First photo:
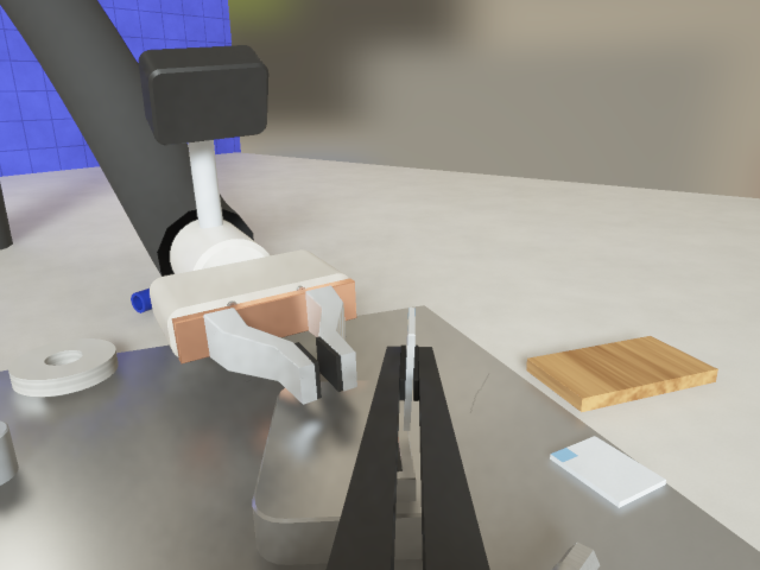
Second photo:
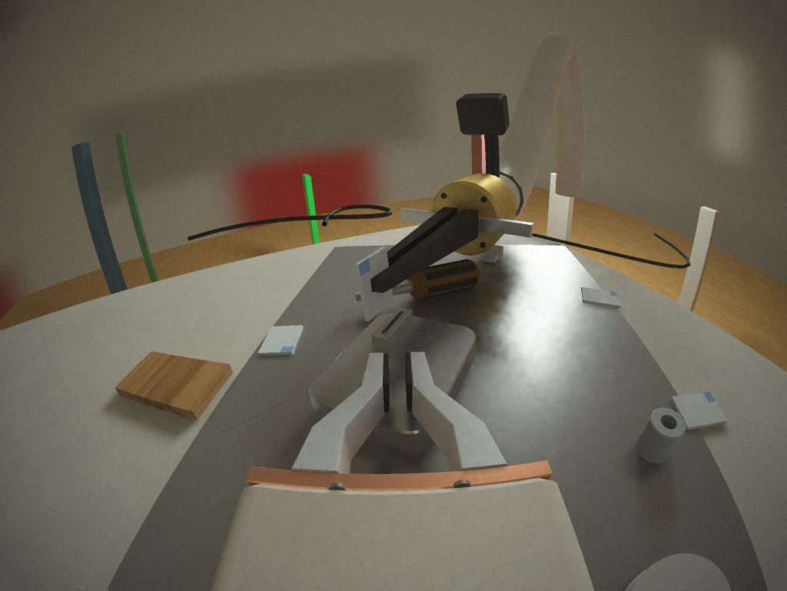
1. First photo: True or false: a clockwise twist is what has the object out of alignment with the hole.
True
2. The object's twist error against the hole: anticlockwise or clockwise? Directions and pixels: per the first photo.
The twist error is clockwise.
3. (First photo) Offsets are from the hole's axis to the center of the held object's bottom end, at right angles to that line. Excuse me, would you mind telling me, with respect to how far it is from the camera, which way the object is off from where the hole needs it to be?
Too far from the camera
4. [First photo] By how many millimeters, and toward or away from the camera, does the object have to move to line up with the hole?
6.1 mm toward the camera.
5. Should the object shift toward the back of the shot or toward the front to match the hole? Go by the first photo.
Toward the front
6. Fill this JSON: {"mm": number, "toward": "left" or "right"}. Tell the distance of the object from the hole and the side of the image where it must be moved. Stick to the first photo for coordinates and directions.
{"mm": 3.7, "toward": "left"}
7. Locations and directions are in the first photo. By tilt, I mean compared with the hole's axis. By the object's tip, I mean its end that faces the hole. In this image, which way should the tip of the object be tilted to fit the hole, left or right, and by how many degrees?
Right, 3 degrees
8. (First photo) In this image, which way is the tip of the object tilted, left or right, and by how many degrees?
Left, 3 degrees
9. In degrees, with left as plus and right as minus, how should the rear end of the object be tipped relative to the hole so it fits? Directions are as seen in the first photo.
+3°
